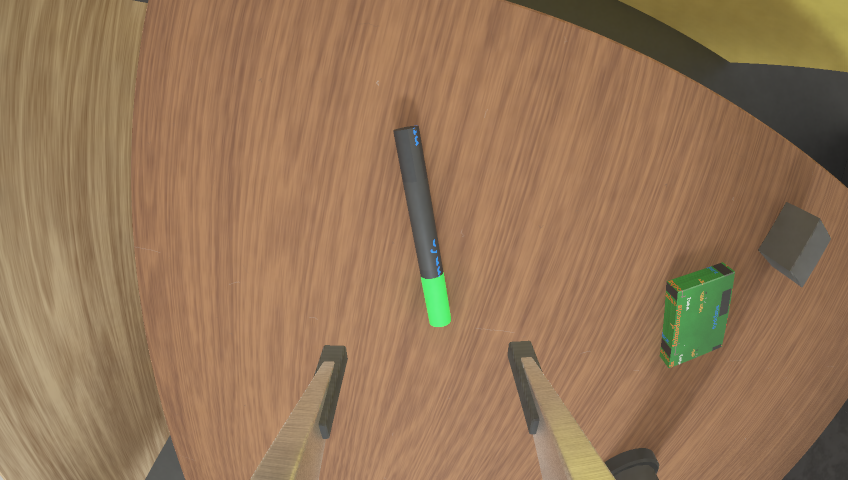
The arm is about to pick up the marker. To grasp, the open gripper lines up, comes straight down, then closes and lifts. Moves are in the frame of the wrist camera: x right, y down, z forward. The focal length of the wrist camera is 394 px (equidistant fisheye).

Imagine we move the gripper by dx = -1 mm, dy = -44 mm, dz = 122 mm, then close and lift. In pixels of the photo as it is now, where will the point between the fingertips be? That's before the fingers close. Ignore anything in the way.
(424, 237)

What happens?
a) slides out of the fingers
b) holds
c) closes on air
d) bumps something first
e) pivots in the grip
b
